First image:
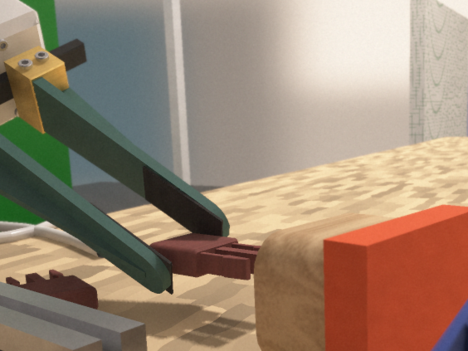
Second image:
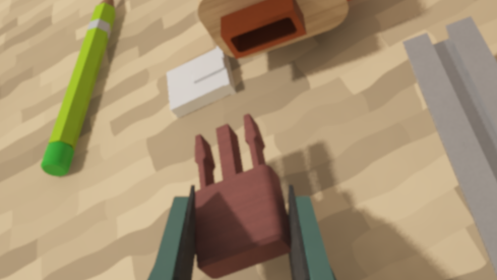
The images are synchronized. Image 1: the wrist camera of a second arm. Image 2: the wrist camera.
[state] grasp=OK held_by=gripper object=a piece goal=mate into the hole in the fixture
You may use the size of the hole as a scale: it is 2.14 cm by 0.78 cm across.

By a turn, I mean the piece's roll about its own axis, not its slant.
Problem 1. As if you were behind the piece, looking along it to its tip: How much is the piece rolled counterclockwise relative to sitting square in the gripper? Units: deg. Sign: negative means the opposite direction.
25.6

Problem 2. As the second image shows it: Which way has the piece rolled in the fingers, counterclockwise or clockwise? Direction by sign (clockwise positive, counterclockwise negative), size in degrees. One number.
-25.6

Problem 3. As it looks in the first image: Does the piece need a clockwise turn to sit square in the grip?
No

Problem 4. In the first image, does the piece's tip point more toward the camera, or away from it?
Toward
